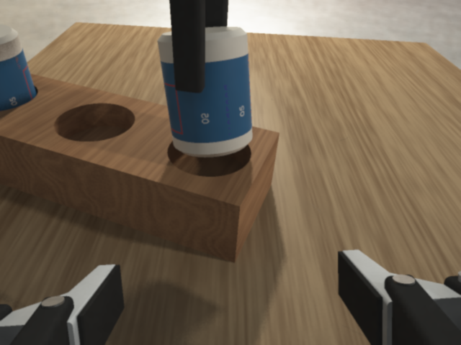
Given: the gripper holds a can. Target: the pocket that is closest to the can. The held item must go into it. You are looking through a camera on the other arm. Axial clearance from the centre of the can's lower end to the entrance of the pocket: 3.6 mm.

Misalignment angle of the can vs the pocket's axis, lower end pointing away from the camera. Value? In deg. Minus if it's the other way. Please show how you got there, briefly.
If it were straight, the can would be seen about 57° from end-on
It's seen about 69° from end-on
Its tail end leans 69 - 57 = 12° away from the camera, so its lower end points towards the camera
=> -12
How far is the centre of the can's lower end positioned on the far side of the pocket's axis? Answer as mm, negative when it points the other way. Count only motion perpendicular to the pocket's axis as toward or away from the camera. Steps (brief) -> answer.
Lower end at [213, 143], pocket at [209, 150]
Gap along the axis ≈ 3.6 mm
Pushed straight in, it lands at [213, 150]
Its miss has a component of 0.4 px away from the camera
Scale that way ≈ 1.33 px/mm
Offset = 0.4 / 1.33 = 0.3 mm
=> 0.3
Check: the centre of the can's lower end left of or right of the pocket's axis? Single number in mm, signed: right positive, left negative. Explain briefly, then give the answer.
Lower end at [213, 143], pocket at [209, 150]
Gap along the axis ≈ 3.6 mm
Pushed straight in, it lands at [213, 150]
Its miss has a component of 3.6 px right
Scale that way ≈ 2.36 px/mm
Offset = 3.6 / 2.36 = 1.5 mm
=> 1.5
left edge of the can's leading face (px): [179, 146]
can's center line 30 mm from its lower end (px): [205, 70]
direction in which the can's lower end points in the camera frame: [0.07, 0.90, 0.44]
